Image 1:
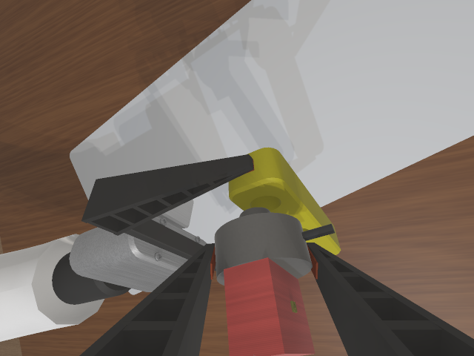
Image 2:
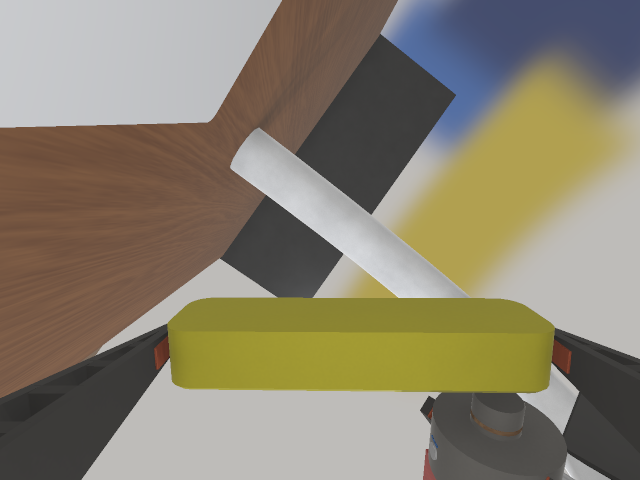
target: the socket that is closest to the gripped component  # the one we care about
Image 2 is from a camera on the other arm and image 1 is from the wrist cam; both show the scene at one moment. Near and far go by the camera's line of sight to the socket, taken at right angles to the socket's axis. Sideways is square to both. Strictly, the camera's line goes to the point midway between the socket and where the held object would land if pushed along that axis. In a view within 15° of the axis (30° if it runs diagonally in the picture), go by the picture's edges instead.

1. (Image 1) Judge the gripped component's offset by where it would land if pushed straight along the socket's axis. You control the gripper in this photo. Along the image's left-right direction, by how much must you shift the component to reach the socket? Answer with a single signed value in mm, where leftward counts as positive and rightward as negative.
-4.6 mm
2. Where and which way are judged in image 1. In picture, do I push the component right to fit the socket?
Yes
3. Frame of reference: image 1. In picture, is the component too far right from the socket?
No
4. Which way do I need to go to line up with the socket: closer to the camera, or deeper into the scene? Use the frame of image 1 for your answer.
Deeper into the scene.
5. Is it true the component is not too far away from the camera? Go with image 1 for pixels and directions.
Yes
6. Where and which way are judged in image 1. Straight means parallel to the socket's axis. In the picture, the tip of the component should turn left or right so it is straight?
right
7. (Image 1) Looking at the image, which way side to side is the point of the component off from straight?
Left
